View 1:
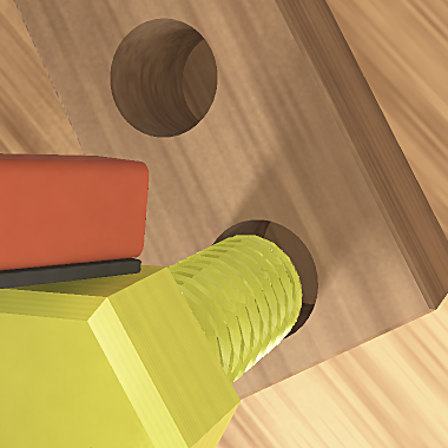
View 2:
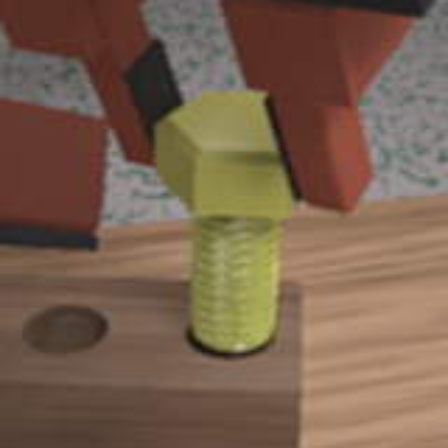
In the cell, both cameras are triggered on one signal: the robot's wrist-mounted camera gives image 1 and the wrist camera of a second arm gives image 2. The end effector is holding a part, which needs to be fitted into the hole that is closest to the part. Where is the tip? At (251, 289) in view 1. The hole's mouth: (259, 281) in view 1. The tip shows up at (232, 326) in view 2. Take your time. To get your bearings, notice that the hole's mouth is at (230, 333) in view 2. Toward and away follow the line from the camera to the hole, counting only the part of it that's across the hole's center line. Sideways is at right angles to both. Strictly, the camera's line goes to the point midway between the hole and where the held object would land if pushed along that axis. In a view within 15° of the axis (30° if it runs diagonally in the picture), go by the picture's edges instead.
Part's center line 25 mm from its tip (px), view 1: (174, 341)
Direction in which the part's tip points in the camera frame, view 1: [0.32, -0.09, 0.94]
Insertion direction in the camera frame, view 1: [0.26, -0.01, 0.96]
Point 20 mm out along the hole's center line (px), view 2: (229, 260)
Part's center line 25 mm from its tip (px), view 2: (236, 238)
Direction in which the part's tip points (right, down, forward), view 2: [-0.10, 0.82, 0.56]
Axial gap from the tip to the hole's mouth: 2.5 mm
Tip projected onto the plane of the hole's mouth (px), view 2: (232, 335)
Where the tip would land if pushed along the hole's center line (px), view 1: (256, 286)
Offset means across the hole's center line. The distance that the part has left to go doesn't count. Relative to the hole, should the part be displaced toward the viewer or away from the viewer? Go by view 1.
Toward the viewer
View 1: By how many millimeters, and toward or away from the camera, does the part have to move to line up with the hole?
0.9 mm toward the camera.
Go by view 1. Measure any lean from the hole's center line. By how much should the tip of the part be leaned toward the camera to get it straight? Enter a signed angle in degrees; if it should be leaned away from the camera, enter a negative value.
-5°
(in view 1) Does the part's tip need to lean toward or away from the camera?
It needs to lean away from the camera.
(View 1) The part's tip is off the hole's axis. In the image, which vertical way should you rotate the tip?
Down
